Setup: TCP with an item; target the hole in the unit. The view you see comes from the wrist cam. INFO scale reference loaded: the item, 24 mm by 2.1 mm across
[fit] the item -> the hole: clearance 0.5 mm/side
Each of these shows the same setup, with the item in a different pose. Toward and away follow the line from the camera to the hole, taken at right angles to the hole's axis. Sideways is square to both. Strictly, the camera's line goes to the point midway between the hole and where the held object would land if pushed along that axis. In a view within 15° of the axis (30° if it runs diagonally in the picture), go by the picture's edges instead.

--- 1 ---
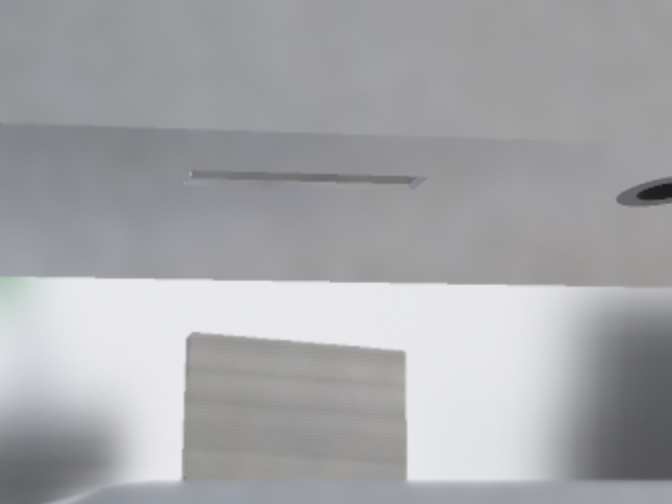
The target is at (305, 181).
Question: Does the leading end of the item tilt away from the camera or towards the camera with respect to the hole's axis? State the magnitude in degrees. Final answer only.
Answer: away, 5°

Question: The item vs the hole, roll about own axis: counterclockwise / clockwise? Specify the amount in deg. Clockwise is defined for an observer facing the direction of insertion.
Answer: clockwise, 1°

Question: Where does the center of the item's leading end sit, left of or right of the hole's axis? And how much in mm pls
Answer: left, 1.6 mm

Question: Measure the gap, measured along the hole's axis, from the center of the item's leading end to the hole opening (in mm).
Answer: 17.4 mm

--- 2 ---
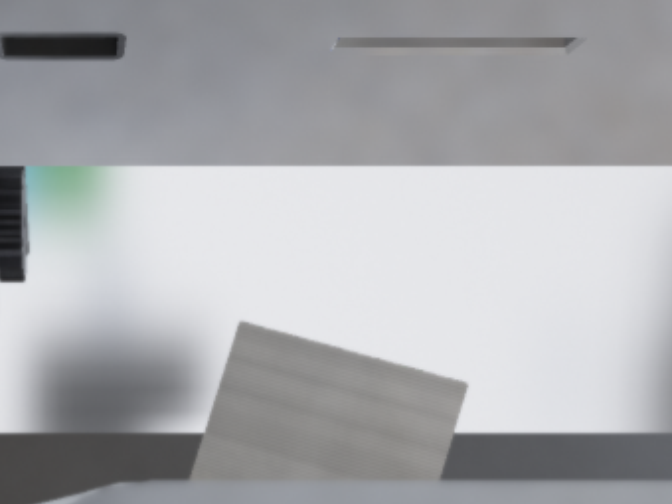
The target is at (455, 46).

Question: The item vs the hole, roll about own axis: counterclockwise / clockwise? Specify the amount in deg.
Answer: counterclockwise, 12°

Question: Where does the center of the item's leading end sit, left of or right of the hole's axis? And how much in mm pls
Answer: left, 10.8 mm

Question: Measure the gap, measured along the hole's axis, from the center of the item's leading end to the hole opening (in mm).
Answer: 32.4 mm

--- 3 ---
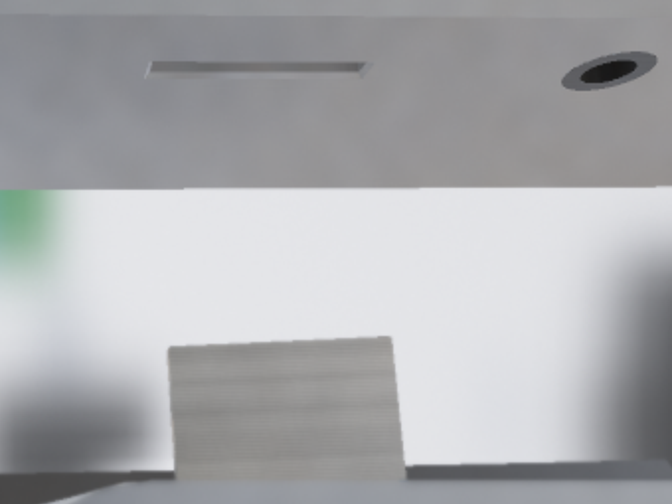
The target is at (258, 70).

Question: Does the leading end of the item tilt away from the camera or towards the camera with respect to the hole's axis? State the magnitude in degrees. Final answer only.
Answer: away, 3°

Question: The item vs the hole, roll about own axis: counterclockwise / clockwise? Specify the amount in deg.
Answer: counterclockwise, 3°

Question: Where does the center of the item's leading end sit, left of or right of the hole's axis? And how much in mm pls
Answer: right, 0.9 mm

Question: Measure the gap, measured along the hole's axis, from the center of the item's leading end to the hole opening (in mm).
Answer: 32.6 mm

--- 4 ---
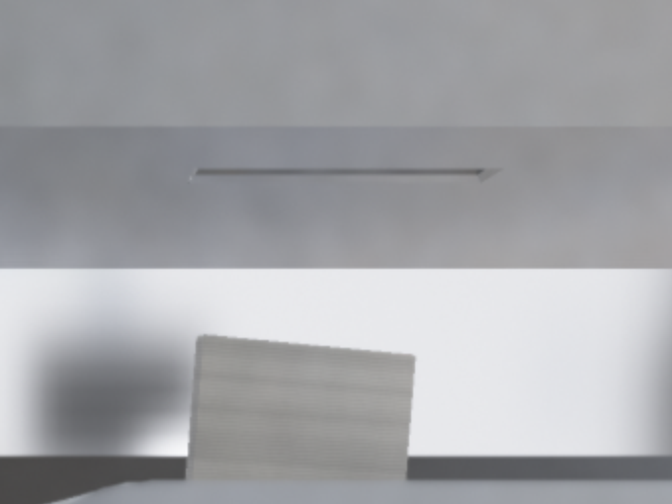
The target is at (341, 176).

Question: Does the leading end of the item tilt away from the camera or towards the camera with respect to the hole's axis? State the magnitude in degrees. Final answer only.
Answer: towards, 1°

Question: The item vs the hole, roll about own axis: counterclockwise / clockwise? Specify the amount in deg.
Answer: clockwise, 12°

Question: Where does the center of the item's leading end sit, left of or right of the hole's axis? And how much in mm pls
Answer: left, 3.2 mm

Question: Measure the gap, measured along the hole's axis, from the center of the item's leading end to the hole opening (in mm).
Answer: 12.7 mm

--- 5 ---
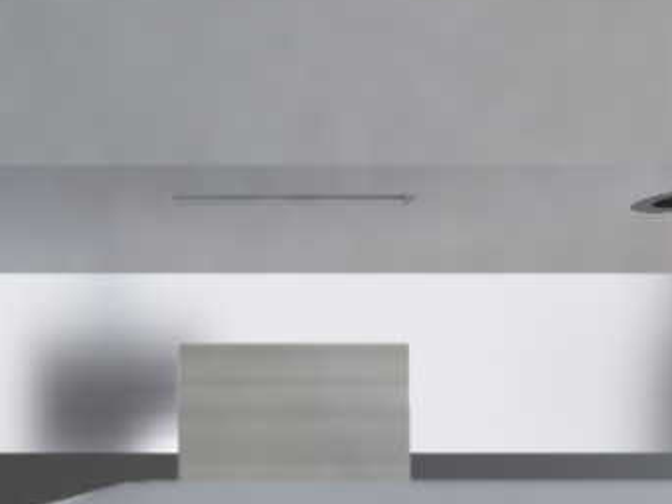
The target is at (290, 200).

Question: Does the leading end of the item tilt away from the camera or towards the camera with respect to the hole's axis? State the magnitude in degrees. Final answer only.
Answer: 0°

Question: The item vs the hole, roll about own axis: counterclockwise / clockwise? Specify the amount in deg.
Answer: 0°

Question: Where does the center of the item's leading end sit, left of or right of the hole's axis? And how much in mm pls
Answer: 0.0 mm

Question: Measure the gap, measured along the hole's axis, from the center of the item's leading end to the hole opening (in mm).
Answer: 15.3 mm

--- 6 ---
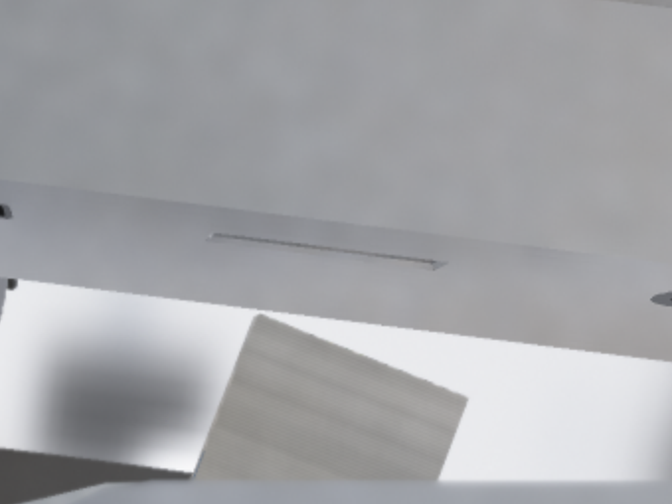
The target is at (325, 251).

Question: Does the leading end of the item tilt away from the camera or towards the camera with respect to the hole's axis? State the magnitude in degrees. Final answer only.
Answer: away, 4°

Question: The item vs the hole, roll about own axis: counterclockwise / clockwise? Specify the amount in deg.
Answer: clockwise, 2°

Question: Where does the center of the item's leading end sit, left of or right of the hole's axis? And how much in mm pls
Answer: right, 4.9 mm

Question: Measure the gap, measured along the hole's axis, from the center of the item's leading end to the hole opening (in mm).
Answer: 11.5 mm

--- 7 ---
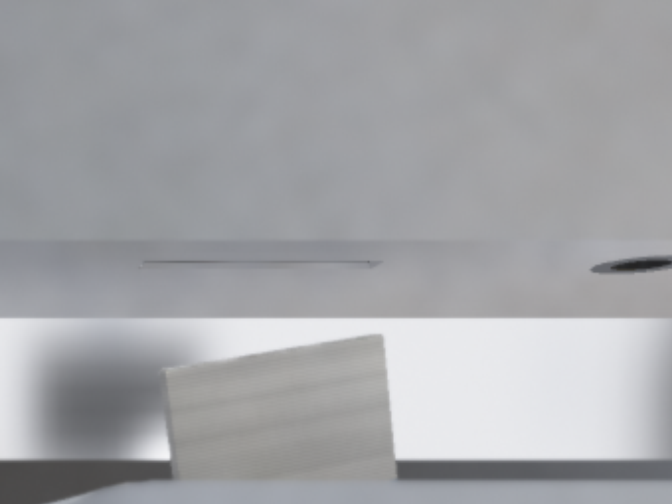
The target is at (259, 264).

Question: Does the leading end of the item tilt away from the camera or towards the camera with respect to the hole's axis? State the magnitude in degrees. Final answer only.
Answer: towards, 12°

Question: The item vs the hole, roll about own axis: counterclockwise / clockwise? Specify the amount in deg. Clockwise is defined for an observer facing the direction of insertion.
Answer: clockwise, 12°

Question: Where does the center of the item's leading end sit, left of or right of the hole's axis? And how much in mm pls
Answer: right, 1.4 mm

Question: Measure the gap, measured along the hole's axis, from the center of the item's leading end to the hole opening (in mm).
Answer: 10.2 mm

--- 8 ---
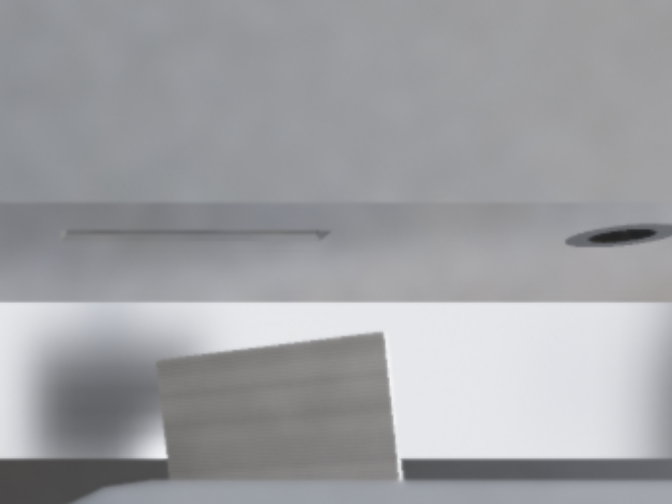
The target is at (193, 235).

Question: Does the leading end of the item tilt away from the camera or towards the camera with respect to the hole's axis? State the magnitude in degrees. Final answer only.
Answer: towards, 5°

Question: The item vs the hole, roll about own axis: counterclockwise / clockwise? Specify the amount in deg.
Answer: counterclockwise, 28°

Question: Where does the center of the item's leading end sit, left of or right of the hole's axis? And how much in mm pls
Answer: right, 7.1 mm

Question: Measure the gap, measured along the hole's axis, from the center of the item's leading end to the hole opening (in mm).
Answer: 10.2 mm
